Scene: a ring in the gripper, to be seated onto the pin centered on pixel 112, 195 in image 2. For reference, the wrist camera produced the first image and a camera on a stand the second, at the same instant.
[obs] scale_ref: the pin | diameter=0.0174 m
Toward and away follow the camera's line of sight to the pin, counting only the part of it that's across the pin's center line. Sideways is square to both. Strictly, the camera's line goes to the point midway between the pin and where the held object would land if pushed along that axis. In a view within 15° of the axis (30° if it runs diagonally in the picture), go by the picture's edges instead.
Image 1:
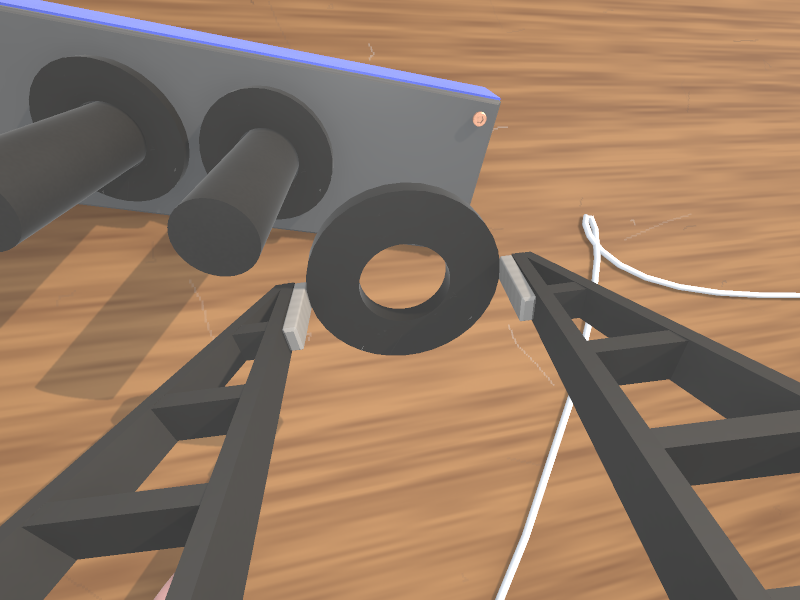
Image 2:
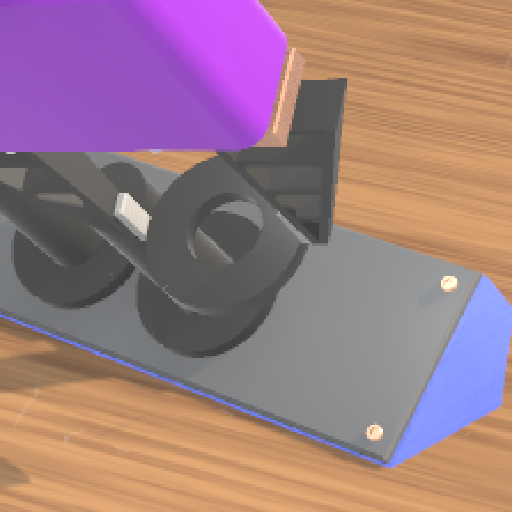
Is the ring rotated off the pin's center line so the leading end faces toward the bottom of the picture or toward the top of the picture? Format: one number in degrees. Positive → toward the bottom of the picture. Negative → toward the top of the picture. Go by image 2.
3

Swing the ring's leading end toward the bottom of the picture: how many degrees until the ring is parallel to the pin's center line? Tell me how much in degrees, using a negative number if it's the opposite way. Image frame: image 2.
-3

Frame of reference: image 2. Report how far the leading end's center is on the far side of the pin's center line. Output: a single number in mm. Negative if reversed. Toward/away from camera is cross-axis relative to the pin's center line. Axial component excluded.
-35.8

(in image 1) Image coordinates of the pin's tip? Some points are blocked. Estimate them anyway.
(215, 240)

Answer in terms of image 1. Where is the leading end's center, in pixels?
(402, 273)

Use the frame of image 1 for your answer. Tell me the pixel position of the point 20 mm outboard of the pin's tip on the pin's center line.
(174, 301)

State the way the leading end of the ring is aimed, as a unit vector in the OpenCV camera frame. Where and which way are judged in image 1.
[-0.12, -0.58, 0.81]

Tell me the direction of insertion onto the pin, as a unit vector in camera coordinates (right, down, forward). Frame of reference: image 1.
[-0.07, -0.61, 0.79]

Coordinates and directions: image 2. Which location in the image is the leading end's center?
(231, 237)

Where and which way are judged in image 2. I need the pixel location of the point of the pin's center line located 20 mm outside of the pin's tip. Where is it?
(71, 157)

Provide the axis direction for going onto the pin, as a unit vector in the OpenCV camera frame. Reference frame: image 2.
[0.43, 0.31, 0.85]

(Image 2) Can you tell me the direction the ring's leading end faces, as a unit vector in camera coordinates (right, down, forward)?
[0.38, 0.33, 0.86]

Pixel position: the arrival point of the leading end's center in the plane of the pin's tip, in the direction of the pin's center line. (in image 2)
(237, 243)

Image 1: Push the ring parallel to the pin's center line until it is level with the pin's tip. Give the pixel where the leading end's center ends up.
(401, 265)
